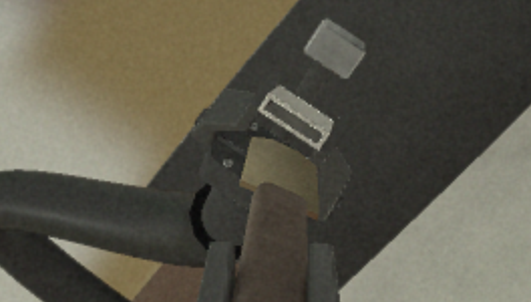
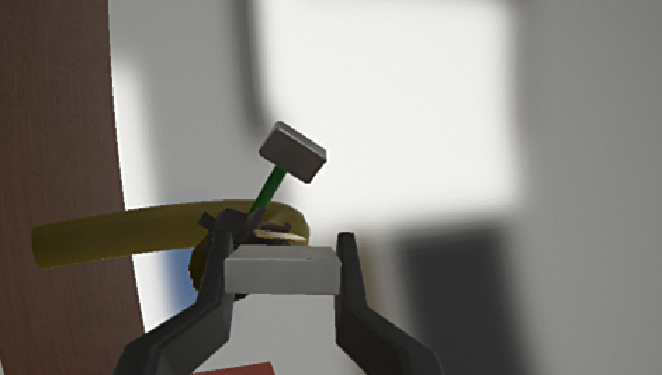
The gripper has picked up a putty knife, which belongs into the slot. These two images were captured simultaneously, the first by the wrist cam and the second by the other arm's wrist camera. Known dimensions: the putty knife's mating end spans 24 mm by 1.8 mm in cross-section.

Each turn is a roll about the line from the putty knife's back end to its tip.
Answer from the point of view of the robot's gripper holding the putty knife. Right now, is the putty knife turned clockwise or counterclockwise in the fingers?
clockwise
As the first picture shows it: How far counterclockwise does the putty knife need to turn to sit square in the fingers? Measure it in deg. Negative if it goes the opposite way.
25
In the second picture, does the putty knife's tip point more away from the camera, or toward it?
toward
